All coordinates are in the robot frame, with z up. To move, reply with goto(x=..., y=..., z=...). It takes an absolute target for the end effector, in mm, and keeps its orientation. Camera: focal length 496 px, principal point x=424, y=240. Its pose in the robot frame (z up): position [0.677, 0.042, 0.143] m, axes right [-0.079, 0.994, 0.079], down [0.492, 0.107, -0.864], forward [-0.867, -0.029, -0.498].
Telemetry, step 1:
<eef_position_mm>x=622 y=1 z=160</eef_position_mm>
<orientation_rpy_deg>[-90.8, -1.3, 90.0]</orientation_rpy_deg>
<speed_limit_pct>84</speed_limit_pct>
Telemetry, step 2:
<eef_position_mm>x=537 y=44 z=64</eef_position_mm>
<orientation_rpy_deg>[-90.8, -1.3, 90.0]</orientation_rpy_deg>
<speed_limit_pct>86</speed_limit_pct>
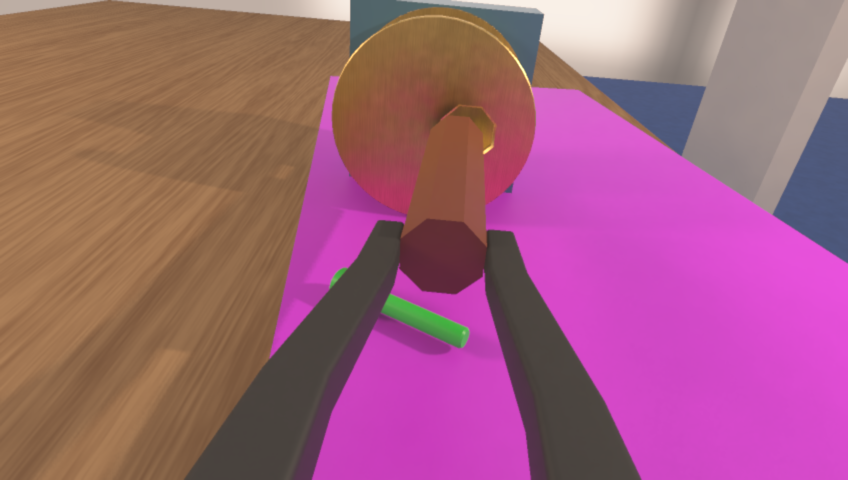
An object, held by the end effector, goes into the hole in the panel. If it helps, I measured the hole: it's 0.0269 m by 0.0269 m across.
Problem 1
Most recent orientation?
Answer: [-90.8, -1.3, 90.0]

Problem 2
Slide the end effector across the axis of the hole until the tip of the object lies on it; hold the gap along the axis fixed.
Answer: goto(x=537, y=50, z=65)
